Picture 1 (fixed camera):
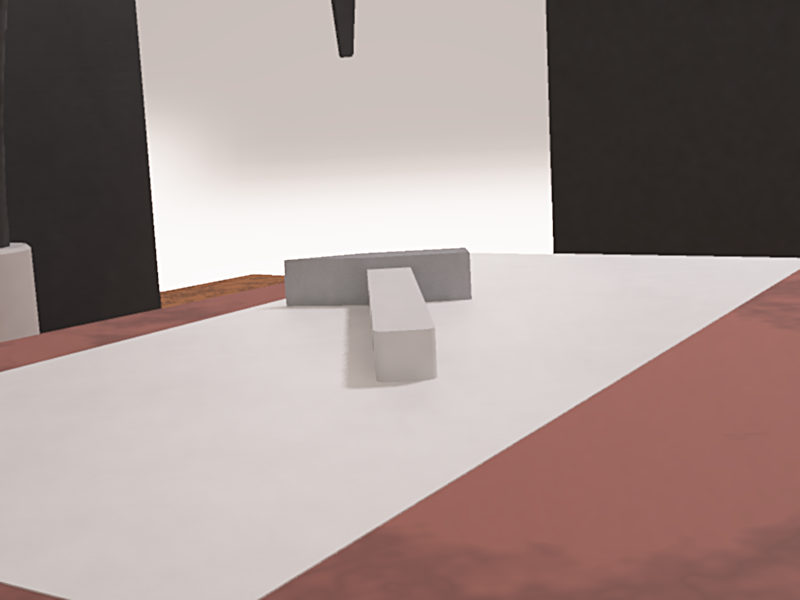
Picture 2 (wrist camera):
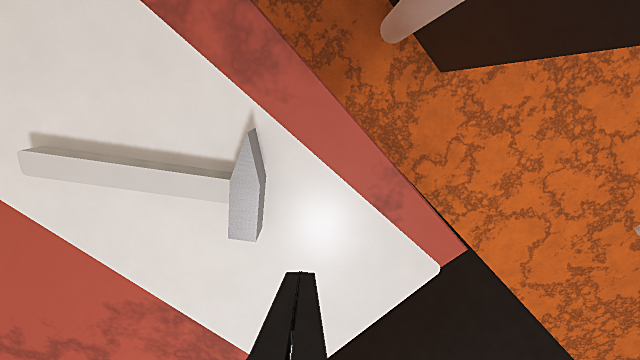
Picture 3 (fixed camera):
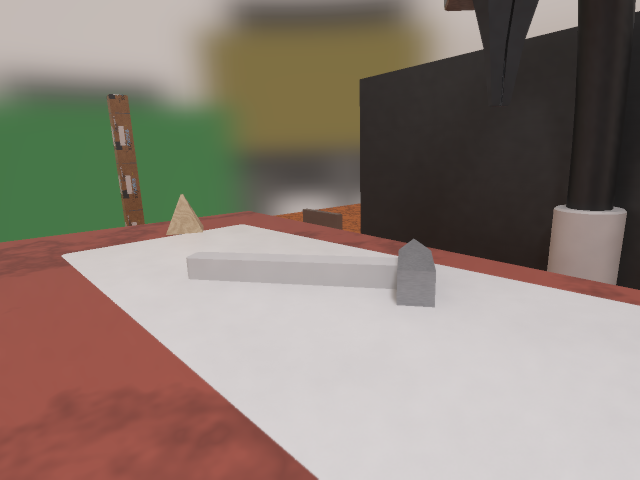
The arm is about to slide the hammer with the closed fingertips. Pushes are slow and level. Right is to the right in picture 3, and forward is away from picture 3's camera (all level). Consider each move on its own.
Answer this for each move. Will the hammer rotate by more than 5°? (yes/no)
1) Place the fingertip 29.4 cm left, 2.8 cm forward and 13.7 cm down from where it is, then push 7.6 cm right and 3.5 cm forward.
yes
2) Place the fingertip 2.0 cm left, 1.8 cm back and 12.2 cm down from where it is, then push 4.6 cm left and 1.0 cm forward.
no
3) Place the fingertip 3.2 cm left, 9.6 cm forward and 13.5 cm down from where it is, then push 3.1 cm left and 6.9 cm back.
no
